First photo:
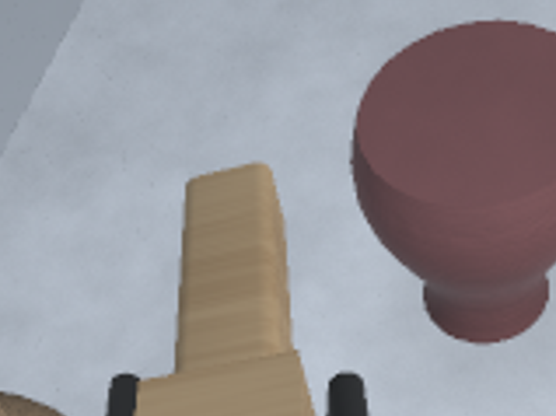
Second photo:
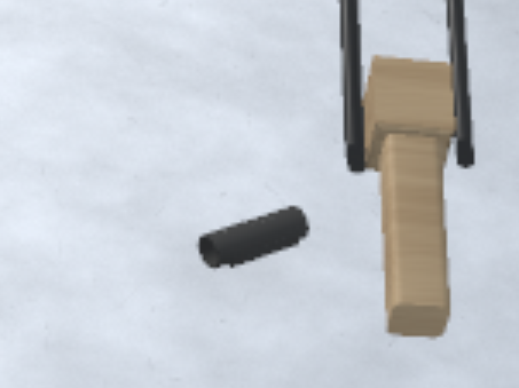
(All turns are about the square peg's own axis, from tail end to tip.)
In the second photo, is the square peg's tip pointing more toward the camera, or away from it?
Toward

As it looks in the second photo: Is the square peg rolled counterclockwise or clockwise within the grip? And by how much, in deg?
14° clockwise

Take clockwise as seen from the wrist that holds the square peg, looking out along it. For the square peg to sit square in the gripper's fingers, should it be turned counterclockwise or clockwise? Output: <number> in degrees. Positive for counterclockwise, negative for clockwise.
-14

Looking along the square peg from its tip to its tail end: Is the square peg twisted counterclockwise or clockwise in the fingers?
Clockwise

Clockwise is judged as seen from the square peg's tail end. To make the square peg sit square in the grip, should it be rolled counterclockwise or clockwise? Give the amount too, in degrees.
14° clockwise
